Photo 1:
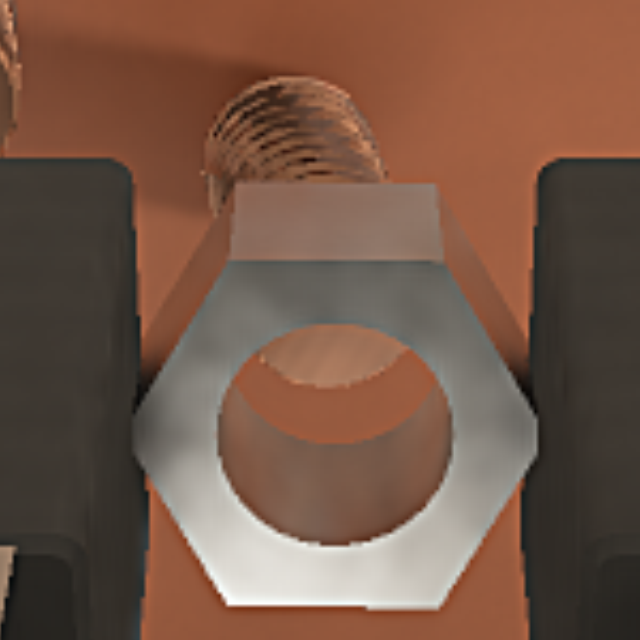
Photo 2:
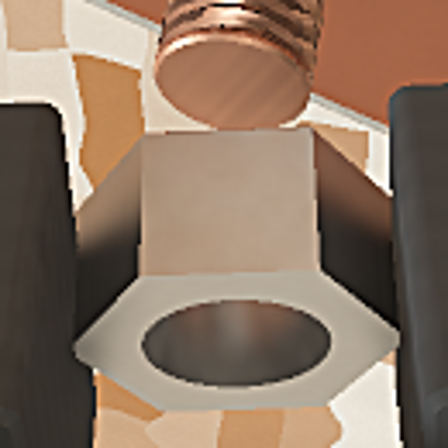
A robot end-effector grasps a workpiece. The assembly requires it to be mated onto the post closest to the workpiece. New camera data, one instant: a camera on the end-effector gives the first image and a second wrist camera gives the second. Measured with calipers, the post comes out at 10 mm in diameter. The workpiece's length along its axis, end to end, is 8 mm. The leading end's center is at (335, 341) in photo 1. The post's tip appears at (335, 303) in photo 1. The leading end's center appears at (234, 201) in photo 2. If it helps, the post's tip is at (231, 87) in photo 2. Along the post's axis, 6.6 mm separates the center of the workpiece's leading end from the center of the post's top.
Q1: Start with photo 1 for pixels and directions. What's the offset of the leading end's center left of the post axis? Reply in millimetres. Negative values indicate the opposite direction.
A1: 0.6

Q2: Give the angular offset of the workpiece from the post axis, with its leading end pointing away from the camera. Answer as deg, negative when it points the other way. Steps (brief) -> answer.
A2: Leading end at (335, 341)
10 mm back along its center line: (335, 453)
If it were straight, that would be at (373, 463)
The difference has a component of 19.7 px closer to the camera
At about 20.75 px/mm, that's 19.7 / 20.75 = 0.9 mm
Its tail end leans asin(0.9 / 10) = 5° that way, so its leading end points farther from the camera
Answer: 5

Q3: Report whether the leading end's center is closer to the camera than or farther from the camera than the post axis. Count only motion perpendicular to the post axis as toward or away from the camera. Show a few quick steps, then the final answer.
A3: Photo 1: leading end at (335, 341), post at (335, 303)
Photo 2: leading end at (234, 201), post at (231, 87)
Let g be the gap along the axis, d the offset away from photo 1's camera, and s the offset to the right in photo 1
s ≈ -0.6 mm
In photo 1 it looks 1.6 mm out along the axis: 0.51 g + 0.86 d = 1.6
In photo 2 it looks 6.2 mm out along the axis: 0.82 g - 0.51 d + 0.24 s = 6.2
Solving: g = 6.5 mm, d = -2.0 mm
Answer: Closer

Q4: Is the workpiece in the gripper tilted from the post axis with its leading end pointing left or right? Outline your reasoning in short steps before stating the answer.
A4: Leading end at (335, 341)
10 mm back along its center line: (335, 453)
If it were straight, that would be at (373, 463)
The difference has a component of 33.3 px left
At about 23.52 px/mm, that's 33.3 / 23.52 = 1.4 mm
Its tail end leans asin(1.4 / 10) = 8° that way, so its leading end points right
Answer: Right
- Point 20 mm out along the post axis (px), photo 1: (413, 545)
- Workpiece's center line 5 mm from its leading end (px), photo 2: (235, 283)
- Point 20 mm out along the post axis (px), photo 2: (172, 411)
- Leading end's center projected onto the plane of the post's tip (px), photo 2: (250, 105)
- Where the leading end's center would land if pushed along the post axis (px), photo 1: (313, 273)

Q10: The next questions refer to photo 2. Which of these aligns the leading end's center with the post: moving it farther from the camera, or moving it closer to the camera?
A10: Closer
